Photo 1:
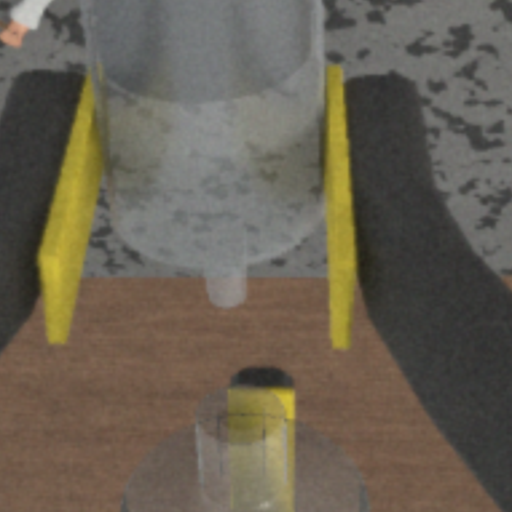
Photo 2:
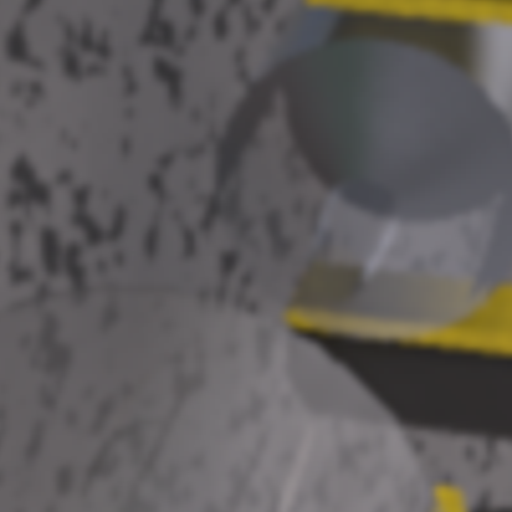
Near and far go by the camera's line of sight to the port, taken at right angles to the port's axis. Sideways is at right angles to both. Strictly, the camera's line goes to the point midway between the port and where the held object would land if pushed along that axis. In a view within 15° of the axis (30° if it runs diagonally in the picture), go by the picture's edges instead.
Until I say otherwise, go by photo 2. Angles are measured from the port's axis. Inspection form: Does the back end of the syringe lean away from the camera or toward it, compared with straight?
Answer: The back end leans 2° toward the camera.
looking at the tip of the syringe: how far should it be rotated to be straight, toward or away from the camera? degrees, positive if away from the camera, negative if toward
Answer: -2°
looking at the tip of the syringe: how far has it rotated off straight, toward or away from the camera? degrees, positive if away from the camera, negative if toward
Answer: +2°
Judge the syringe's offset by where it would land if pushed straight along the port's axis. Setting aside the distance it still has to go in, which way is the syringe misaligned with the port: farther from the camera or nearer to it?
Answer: Nearer
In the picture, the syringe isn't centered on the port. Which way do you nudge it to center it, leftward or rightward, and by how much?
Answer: Leftward, 2 mm
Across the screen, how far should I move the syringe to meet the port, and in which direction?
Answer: 2 mm to the left
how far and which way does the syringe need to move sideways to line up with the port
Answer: 2 mm left
